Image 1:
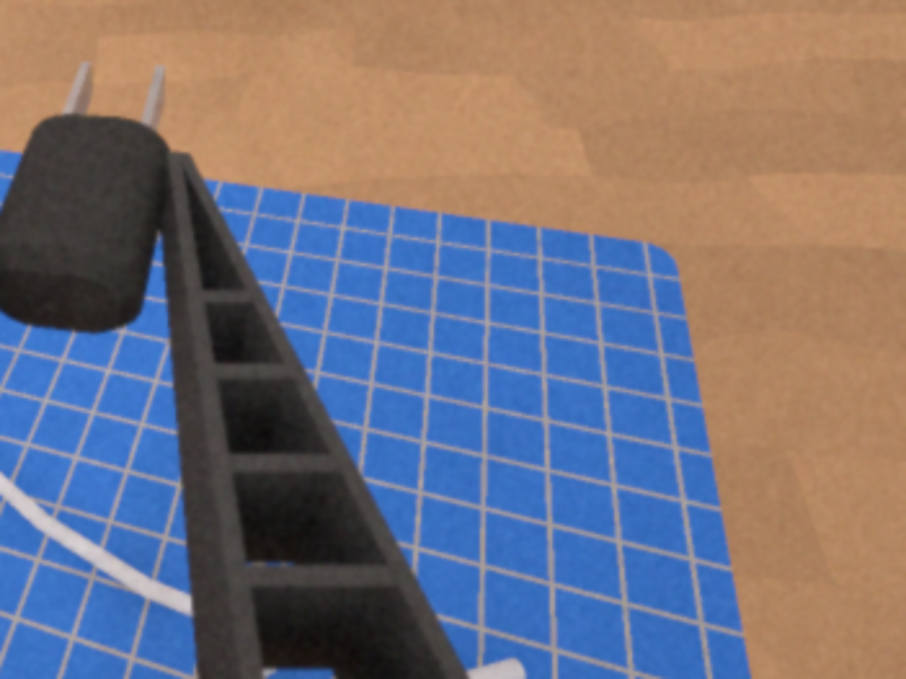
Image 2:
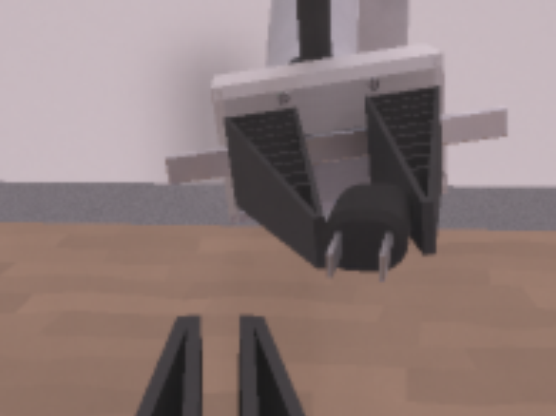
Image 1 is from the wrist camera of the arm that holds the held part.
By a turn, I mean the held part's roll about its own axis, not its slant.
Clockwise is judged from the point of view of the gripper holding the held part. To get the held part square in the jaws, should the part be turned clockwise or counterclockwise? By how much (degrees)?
clockwise, 6 degrees
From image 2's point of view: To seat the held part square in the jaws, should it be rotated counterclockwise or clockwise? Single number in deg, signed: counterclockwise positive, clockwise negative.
+6
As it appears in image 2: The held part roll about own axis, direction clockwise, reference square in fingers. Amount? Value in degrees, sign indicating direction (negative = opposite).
+6
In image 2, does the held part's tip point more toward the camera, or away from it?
toward
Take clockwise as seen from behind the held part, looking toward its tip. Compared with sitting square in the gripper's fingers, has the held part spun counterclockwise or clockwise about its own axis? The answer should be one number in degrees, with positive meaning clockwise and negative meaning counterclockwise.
-6
